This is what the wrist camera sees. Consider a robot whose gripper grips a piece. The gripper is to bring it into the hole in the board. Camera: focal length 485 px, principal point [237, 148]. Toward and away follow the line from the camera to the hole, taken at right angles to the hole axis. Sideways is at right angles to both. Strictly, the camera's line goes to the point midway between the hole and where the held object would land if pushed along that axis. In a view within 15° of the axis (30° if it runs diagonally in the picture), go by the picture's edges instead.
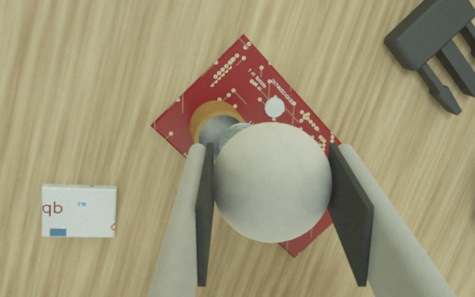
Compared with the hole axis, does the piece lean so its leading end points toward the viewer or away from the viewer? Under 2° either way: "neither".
neither
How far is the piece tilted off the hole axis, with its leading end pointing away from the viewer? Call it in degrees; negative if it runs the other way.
-1
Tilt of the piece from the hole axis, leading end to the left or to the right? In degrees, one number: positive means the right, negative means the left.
-2
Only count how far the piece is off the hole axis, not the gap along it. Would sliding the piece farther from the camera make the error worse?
Yes
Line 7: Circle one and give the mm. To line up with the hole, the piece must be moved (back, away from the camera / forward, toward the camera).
Forward, toward the camera, 2.4 mm
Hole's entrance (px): [222, 138]
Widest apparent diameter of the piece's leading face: 44 px
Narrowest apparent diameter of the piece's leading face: 40 px
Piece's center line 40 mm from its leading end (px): [282, 196]
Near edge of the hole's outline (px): [210, 118]
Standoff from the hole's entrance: 5.7 mm
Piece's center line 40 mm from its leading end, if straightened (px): [275, 196]
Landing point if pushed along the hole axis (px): [236, 138]
